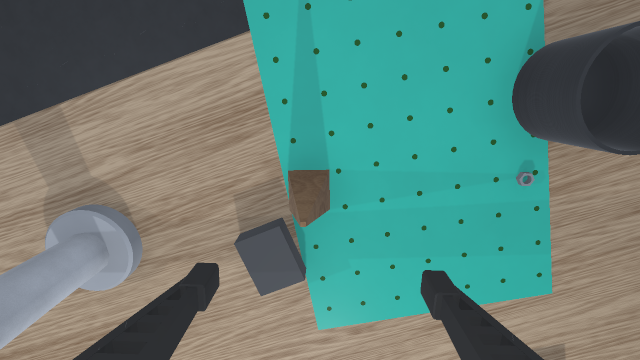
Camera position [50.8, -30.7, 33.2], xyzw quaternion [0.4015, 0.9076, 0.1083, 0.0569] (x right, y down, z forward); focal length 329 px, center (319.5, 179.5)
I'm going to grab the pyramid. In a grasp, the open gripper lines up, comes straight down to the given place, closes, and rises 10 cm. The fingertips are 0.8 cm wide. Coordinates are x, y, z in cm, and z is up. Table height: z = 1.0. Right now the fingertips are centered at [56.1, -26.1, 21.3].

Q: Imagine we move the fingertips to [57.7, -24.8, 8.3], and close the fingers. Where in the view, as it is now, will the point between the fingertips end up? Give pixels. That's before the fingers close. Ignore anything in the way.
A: [321, 215]

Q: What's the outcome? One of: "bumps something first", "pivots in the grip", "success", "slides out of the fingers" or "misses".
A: success

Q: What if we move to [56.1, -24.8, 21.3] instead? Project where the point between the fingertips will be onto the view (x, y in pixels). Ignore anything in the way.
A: [343, 297]

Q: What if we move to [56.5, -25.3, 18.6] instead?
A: [326, 263]
